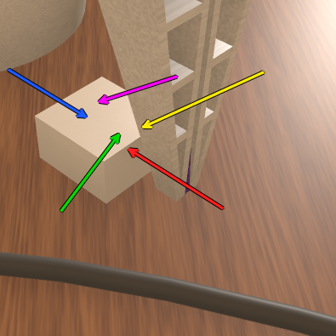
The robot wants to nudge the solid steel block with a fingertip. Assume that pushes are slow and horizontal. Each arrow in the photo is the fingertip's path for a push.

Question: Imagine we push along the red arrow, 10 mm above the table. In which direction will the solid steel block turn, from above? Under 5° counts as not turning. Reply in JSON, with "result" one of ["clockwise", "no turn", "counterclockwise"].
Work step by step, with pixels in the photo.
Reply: The push goes from (222, 208) to (129, 149).
In the photo, it goes mostly left.
The center of mass is at (104, 137). Projected to the push's height, it's at (103, 133).
The push's line passes through the center of mass.
Pushing left, through the center of mass, slides it with almost no turn.
Answer: {"result": "no turn"}
